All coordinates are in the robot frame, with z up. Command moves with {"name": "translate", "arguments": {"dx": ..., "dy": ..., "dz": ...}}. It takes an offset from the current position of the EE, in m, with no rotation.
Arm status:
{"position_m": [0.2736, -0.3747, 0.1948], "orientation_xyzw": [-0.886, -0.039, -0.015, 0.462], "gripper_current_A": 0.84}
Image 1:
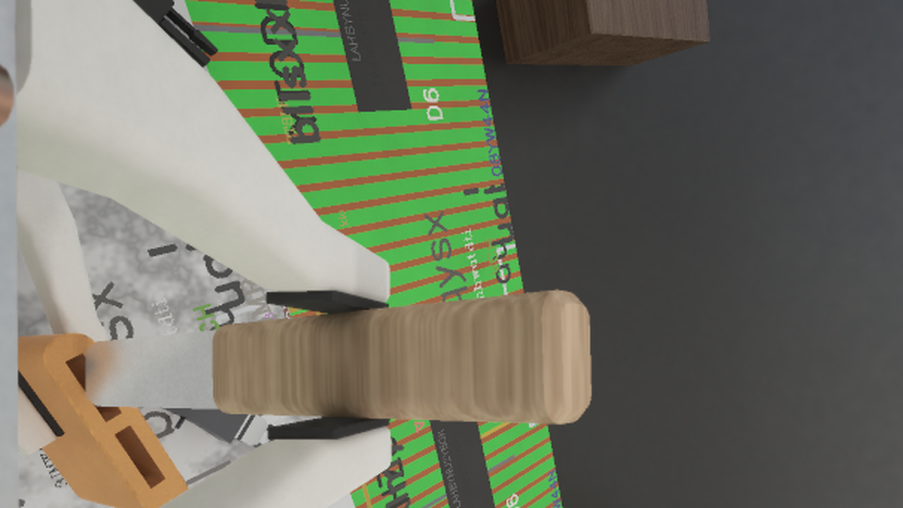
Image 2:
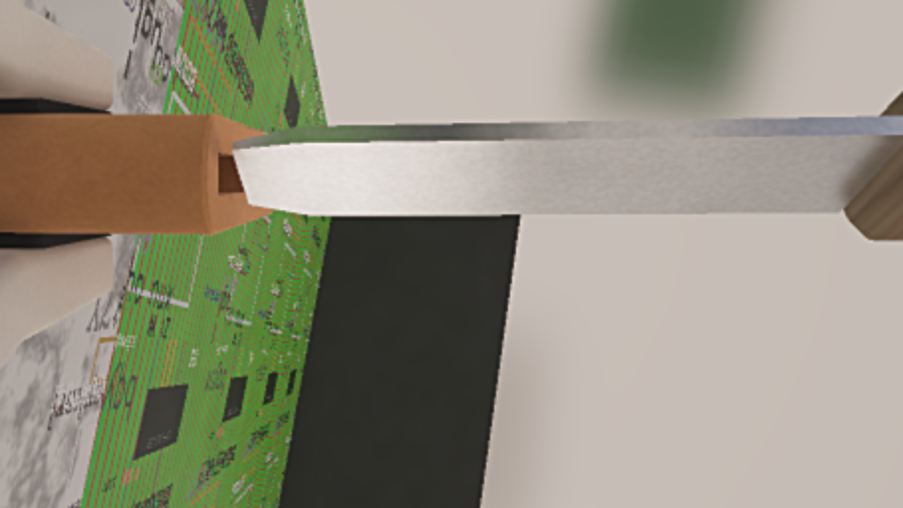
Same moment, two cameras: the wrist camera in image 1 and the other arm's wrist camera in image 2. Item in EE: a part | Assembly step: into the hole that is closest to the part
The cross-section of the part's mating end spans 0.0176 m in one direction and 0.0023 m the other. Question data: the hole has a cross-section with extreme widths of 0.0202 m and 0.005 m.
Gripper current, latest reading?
0.84 A
